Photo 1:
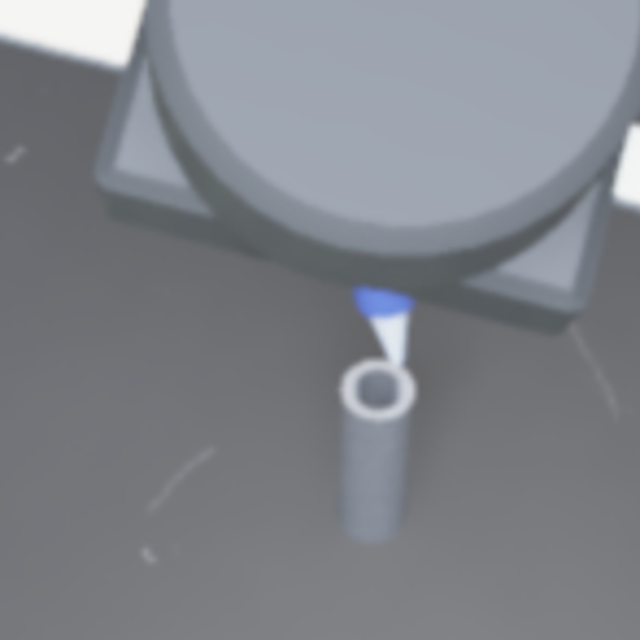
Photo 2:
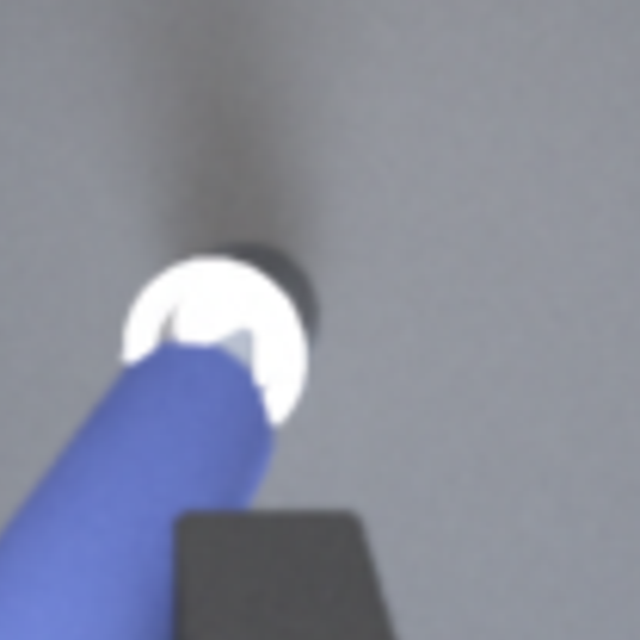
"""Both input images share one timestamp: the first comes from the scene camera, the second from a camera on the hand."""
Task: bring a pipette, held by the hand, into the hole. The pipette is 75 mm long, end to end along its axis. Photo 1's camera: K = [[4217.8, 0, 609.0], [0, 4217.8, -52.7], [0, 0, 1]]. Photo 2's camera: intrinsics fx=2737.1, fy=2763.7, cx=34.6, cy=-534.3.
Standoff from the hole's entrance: 6.4 mm
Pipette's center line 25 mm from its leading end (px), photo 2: (184, 436)
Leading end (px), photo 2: (246, 333)
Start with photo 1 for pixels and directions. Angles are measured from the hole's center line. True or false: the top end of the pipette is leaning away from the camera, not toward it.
False
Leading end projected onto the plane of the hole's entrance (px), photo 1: (395, 383)
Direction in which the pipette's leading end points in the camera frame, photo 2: [0.21, 0.08, 0.97]
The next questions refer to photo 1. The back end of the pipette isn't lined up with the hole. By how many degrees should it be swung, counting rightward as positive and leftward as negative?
+6°
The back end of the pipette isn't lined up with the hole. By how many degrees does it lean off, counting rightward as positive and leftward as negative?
-6°
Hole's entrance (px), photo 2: (214, 354)
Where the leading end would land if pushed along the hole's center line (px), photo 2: (252, 326)
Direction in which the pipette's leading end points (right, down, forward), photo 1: [0.04, 0.56, 0.83]
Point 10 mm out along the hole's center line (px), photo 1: (380, 353)
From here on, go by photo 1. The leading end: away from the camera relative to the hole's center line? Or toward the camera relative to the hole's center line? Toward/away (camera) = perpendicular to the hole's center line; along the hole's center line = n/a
Away
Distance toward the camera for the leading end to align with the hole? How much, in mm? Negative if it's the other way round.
1.4
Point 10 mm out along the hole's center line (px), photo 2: (202, 367)
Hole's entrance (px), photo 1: (378, 389)
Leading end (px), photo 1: (397, 361)
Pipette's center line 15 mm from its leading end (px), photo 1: (389, 316)
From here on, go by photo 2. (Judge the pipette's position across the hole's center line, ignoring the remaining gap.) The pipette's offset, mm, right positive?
2.6 mm
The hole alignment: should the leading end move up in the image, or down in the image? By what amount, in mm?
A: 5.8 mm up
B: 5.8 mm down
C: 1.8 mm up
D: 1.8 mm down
D
